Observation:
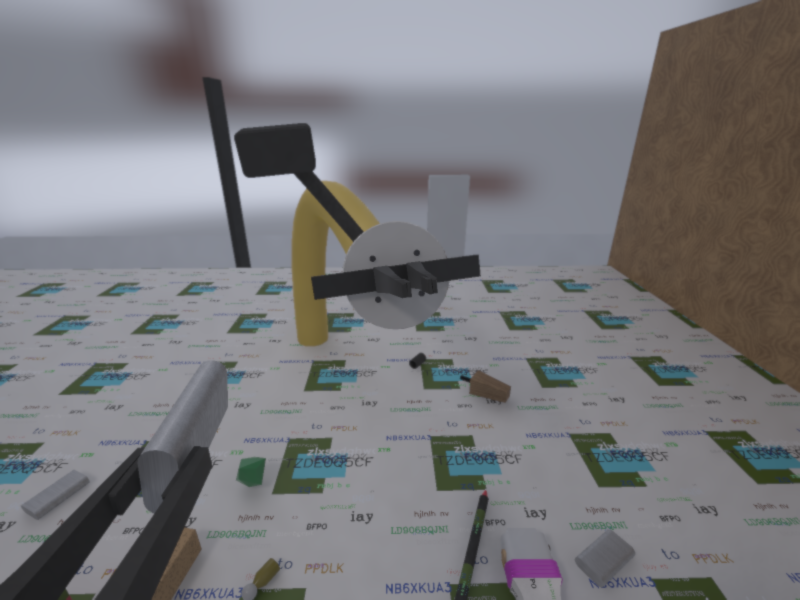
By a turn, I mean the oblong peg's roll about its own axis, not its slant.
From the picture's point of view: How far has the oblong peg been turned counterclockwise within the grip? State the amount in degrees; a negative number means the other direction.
-8.4
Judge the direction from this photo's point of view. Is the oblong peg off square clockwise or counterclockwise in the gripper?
clockwise
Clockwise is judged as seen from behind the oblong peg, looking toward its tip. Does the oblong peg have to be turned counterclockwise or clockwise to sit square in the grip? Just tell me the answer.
counterclockwise
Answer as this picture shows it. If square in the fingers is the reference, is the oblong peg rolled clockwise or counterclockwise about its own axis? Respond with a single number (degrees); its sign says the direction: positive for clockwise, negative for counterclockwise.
+8.4
